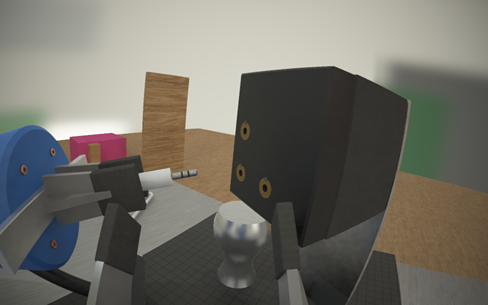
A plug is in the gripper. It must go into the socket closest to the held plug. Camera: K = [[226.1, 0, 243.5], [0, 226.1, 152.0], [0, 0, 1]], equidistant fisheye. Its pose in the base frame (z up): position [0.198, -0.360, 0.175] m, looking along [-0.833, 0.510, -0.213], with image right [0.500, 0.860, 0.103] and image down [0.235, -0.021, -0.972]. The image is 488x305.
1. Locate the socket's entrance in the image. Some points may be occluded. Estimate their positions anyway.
(240, 172)
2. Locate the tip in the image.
(197, 172)
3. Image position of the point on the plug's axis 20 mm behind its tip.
(160, 178)
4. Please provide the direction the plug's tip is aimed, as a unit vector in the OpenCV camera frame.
[0.95, -0.16, 0.27]
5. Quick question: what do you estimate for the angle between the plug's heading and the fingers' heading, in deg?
0
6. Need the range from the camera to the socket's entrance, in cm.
13.0 cm
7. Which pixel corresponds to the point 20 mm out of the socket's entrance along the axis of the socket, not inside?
(208, 175)
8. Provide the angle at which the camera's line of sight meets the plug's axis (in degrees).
87
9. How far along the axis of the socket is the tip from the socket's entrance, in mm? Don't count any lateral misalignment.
26 mm
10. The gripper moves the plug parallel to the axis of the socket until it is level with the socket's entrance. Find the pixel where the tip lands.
(239, 169)
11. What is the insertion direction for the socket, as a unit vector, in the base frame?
[0.00, 1.00, 0.00]
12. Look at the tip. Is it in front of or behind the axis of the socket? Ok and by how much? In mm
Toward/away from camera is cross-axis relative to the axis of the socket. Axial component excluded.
2 mm behind
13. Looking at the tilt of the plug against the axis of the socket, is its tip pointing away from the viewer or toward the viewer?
toward
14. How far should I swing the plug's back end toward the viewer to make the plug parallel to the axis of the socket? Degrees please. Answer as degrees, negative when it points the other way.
15
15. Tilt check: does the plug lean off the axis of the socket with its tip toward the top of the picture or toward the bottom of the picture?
up
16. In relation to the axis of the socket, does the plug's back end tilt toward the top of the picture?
no
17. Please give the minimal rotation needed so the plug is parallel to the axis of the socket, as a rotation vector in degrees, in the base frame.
[-12, 0, 12]
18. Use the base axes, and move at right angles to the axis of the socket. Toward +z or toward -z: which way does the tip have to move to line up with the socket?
-z
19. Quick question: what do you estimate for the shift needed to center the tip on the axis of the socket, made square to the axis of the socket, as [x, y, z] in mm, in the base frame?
[2.2, 0.0, -1.3]
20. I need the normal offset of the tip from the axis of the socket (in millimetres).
3
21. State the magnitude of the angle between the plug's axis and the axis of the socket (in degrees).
17
